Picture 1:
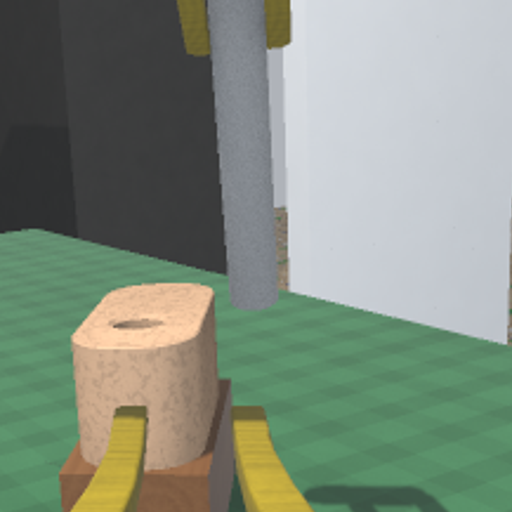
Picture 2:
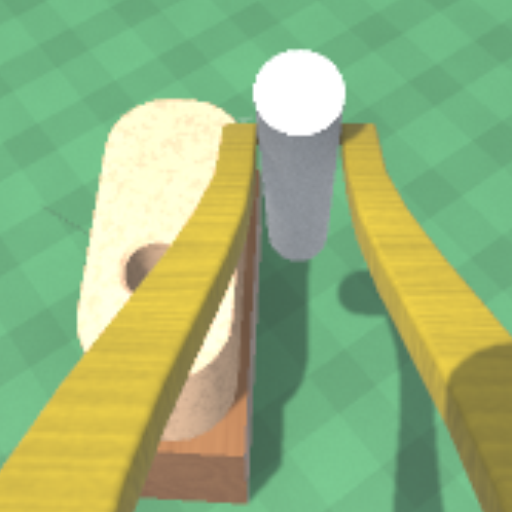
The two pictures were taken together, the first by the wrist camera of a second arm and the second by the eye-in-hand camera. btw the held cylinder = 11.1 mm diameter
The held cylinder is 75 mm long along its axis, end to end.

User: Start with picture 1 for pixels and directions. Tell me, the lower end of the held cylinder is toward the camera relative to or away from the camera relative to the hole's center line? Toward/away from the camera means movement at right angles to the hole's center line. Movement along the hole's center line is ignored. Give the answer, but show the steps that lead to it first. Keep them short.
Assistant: Picture 1: leading end at [253, 297], hole at [138, 321]
Picture 2: leading end at [297, 231], hole at [156, 268]
Let g be the gap along the axis, d the offset away from picture 1's camera, and s the offset to the right in picture 1
s ≈ 26.9 mm
In picture 1 it looks 3.6 mm out along the axis: 0.97 g + 0.25 d - 0.01 s = 3.6
In picture 2 it looks 1.7 mm out along the axis: 0.5 g + 0.86 d - 0.12 s = 1.7
Solving: g = 3.0 mm, d = 4.0 mm
So: away
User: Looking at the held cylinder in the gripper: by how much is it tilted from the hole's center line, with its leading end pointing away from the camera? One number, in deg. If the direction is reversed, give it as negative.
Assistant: 18
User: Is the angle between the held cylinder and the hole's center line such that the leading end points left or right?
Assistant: right
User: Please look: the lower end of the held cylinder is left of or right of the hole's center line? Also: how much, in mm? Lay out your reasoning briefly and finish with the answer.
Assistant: Leading end at [253, 297], hole at [138, 321]
Gap along the axis ≈ 3.1 mm
Pushed straight in, it lands at [254, 310]
Its miss has a component of 116.3 px right
Scale that way ≈ 4.33 px/mm
Offset = 116.3 / 4.33 = 26.9 mm
So: right, 26.9 mm
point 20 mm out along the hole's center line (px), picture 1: [132, 235]
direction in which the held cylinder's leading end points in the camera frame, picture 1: [0.13, 0.83, 0.55]
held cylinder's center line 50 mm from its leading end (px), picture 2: [298, 152]
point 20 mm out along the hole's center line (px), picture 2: [146, 209]
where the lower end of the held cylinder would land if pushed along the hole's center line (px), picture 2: [297, 240]
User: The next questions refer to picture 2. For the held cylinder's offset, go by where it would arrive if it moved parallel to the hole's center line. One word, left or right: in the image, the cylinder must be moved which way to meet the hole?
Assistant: left
